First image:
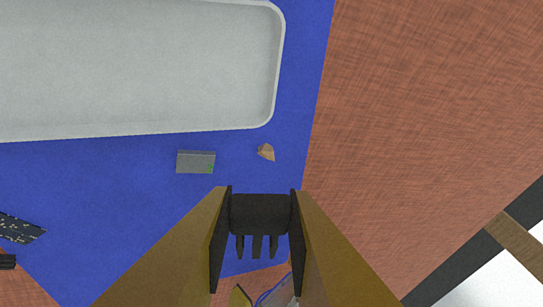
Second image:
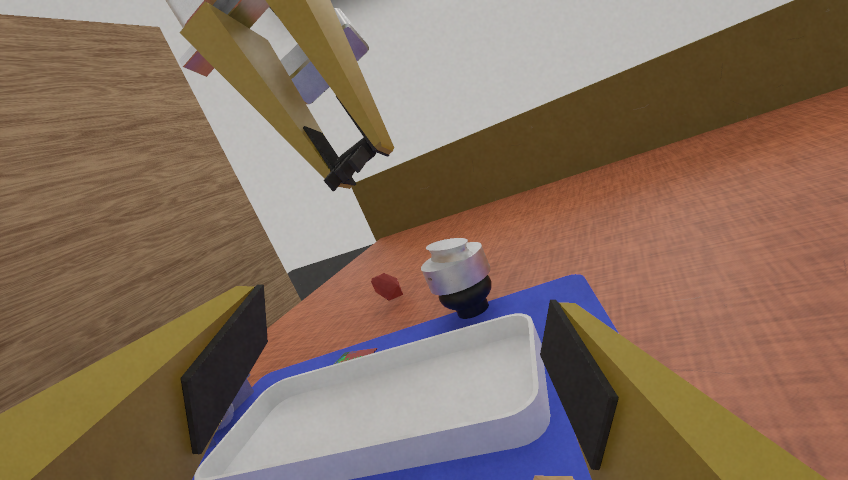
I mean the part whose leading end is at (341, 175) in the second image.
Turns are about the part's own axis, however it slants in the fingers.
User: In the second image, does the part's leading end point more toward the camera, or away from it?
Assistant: Toward
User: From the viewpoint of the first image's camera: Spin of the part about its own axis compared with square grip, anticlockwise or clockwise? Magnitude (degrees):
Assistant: 3.6° anticlockwise
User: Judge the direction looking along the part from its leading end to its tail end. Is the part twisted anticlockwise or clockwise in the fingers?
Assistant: Clockwise
